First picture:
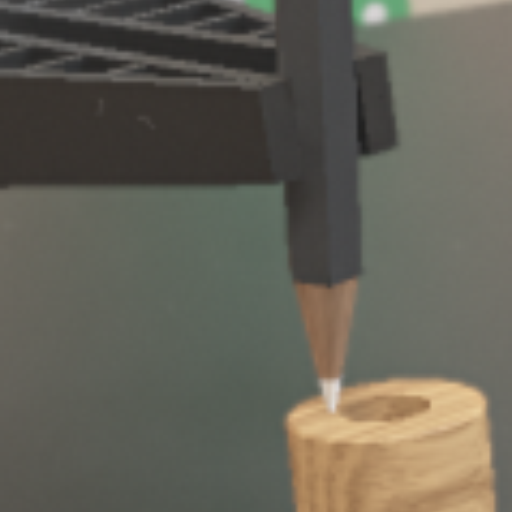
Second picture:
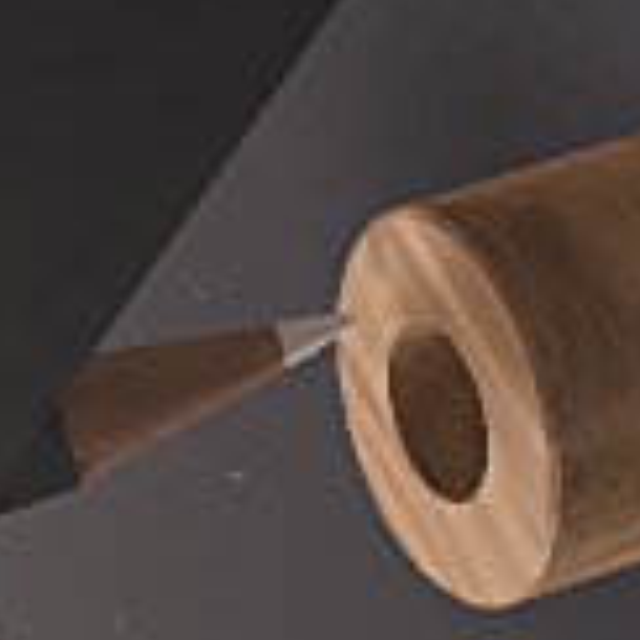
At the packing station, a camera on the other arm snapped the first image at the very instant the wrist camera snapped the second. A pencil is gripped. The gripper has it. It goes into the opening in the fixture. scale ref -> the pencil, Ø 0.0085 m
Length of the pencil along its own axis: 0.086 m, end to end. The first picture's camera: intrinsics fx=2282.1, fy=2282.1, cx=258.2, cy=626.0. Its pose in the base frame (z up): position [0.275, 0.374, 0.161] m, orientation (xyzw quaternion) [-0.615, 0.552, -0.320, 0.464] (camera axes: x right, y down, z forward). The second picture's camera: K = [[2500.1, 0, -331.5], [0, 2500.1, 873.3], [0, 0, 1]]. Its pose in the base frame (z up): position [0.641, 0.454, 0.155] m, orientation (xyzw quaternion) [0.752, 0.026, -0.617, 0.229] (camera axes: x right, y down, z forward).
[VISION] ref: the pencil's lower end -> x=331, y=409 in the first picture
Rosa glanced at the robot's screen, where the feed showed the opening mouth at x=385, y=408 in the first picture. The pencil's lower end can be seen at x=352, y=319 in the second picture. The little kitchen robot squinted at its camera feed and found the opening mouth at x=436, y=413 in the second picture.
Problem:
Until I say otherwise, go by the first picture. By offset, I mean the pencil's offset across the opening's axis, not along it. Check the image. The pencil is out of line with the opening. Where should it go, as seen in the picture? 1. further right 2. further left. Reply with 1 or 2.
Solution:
1

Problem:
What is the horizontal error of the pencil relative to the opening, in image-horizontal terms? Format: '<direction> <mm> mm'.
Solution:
left 5.9 mm

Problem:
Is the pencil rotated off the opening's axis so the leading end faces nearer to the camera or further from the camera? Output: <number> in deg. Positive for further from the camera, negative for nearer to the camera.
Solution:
14.2

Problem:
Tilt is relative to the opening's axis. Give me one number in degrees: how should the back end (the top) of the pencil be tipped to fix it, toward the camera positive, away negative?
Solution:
-14.2°

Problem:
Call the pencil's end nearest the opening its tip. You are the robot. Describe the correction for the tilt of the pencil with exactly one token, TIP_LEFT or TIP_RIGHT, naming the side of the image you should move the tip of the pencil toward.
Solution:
TIP_RIGHT

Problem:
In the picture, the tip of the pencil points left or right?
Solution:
left

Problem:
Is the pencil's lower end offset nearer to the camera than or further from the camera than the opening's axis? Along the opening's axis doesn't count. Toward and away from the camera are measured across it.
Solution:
nearer

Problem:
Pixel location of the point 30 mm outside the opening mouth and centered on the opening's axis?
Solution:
x=357, y=139

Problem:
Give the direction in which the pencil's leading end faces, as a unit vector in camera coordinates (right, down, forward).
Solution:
[0.06, 0.81, 0.58]

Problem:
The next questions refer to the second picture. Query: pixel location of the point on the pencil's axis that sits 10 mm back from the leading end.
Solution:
x=179, y=381

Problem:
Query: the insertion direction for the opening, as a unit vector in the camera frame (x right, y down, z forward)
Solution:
[0.94, -0.31, 0.13]

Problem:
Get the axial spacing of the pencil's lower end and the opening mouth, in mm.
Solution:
1.7

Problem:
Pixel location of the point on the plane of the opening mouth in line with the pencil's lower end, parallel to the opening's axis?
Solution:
x=380, y=310

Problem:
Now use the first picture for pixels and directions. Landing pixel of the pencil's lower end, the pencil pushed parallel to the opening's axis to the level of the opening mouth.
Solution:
x=333, y=423

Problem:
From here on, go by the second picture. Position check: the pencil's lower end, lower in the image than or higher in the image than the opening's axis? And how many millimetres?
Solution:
6.3 mm higher

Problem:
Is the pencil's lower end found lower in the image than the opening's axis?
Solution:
no
